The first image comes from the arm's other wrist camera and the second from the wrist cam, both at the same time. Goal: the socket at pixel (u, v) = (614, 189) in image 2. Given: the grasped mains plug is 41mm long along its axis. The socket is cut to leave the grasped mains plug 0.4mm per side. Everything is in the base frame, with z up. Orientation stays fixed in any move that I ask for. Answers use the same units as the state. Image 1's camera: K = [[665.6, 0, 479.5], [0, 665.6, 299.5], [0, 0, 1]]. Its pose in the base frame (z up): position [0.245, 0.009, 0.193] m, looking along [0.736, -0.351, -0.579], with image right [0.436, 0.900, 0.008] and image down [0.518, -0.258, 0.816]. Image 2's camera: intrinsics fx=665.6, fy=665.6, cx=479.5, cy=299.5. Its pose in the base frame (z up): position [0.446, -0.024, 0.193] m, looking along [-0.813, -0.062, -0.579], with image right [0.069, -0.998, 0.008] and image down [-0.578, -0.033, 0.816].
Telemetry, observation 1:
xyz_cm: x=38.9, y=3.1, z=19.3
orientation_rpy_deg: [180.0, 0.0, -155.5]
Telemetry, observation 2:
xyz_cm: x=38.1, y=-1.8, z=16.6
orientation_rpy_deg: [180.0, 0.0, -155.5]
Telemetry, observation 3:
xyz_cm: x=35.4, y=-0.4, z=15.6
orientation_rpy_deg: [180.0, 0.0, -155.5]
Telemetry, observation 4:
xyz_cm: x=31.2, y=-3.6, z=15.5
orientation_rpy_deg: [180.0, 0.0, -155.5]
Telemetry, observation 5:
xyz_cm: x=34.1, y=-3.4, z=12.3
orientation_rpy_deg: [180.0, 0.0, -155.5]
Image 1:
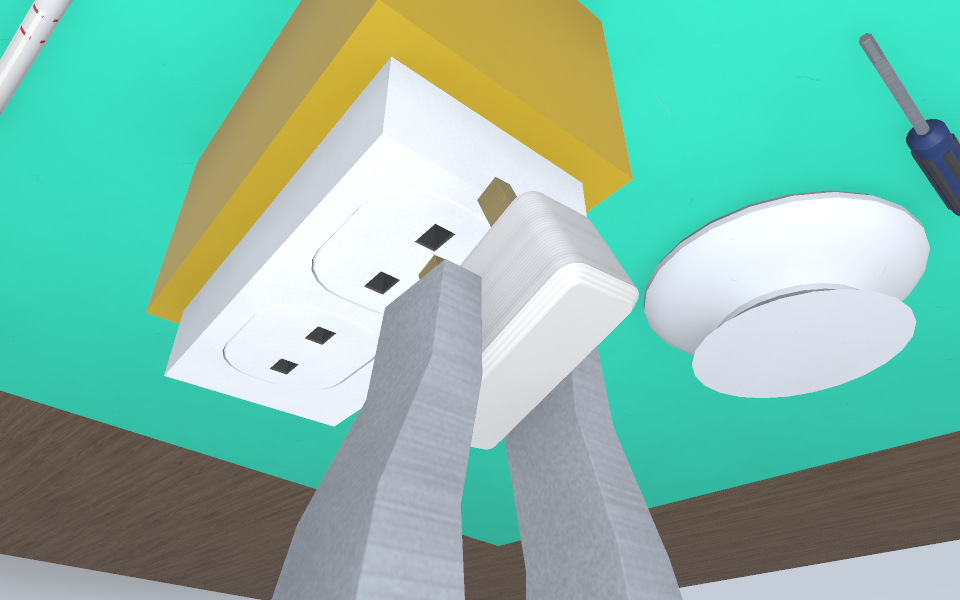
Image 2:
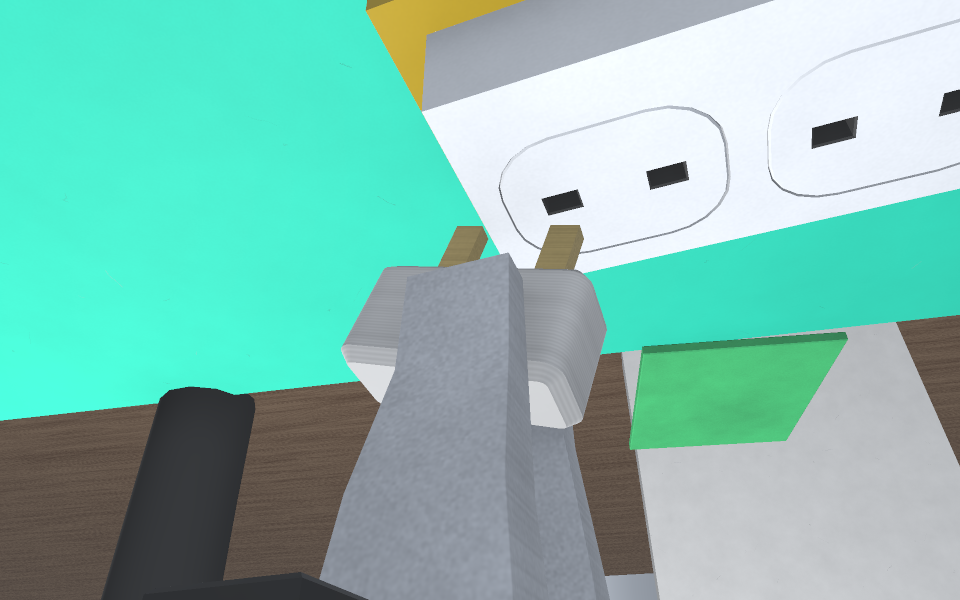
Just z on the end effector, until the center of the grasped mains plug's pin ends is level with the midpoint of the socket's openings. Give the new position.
x=34.1, y=-3.4, z=11.8
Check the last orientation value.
[180.0, 0.0, -155.5]
